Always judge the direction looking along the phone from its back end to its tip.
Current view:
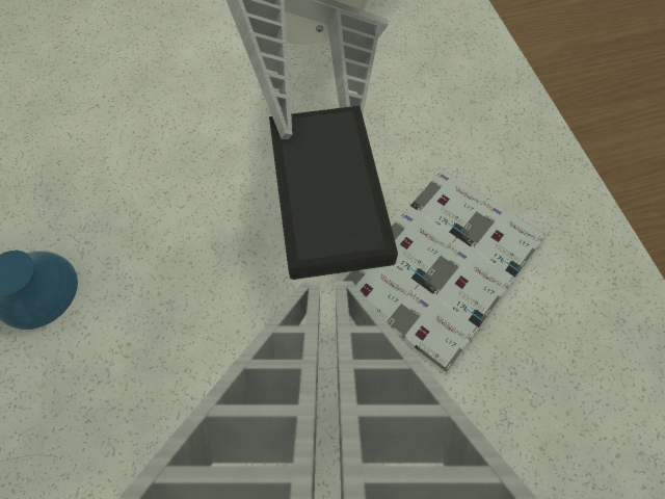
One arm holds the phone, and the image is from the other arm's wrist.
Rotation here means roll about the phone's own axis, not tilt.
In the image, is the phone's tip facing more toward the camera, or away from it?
Toward
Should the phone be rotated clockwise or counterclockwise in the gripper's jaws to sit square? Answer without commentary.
Counterclockwise
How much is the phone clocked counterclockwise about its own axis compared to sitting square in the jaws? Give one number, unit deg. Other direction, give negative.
-26
